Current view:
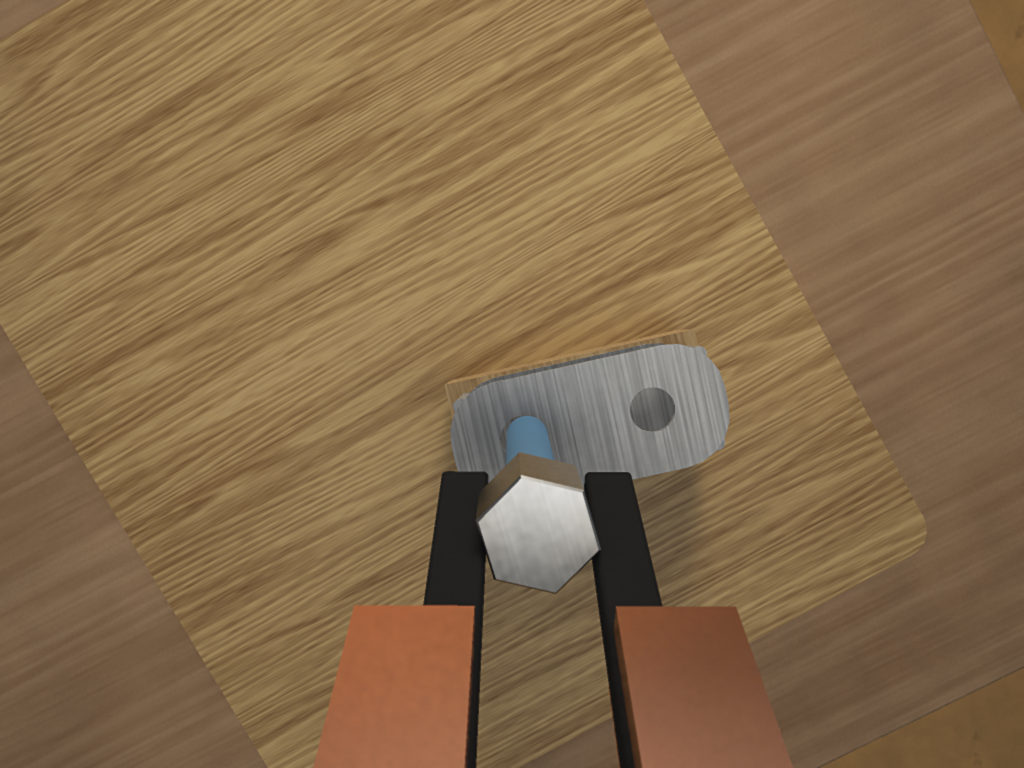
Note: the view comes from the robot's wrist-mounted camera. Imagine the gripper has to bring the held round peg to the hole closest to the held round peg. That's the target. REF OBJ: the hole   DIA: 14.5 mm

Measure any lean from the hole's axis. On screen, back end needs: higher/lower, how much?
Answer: Higher, 5°
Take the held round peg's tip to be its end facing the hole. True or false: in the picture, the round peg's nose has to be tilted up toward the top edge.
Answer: False
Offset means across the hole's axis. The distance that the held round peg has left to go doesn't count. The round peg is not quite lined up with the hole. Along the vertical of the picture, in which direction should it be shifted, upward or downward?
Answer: Downward
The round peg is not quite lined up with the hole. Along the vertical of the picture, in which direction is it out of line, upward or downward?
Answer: Upward
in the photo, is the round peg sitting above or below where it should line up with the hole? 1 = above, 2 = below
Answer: 1
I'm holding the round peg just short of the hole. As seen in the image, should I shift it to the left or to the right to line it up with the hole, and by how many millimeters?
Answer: To the left, 1 mm
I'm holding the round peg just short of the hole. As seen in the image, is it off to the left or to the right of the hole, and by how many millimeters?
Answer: To the right, 1 mm
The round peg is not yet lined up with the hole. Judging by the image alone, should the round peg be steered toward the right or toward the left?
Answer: Toward the left
